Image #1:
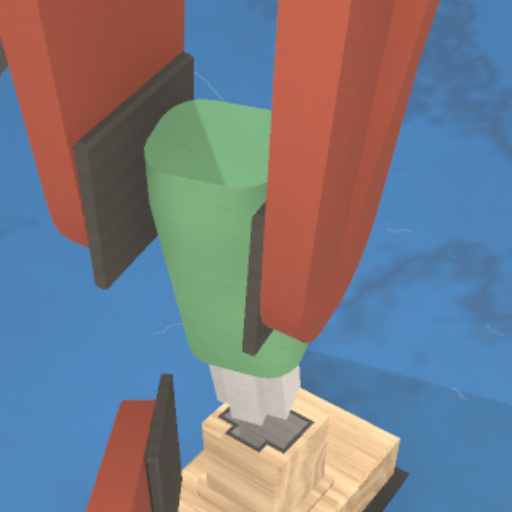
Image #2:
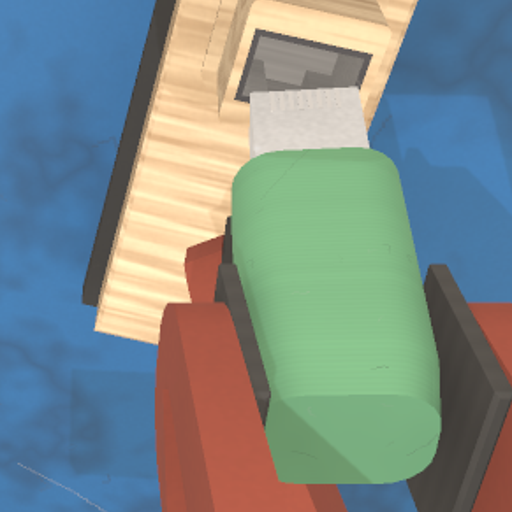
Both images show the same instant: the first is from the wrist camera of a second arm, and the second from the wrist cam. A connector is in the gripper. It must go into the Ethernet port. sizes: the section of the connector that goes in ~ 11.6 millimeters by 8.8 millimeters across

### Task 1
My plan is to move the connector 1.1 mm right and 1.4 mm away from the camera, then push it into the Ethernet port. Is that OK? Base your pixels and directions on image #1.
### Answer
Not yet. Swing the connector's tail end 4.3° right and 12.9° away from the camera, pivoting on its tip. Twist it 16.1° clockwise, as seen from its tail end. Then make that move, and push it straight in.
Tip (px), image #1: [259, 394]
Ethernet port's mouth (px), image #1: [265, 419]
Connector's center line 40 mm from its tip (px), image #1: [229, 201]
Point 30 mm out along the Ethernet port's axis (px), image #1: [265, 268]
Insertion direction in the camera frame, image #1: [0.00, 0.67, 0.74]
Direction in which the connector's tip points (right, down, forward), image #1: [0.08, 0.49, 0.87]
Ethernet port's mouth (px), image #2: [302, 77]
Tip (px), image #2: [301, 113]
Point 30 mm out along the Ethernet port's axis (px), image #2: [325, 182]
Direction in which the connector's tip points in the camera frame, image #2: [0.10, -0.73, 0.68]
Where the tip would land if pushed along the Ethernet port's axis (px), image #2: [297, 91]
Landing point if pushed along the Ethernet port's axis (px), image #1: [259, 425]
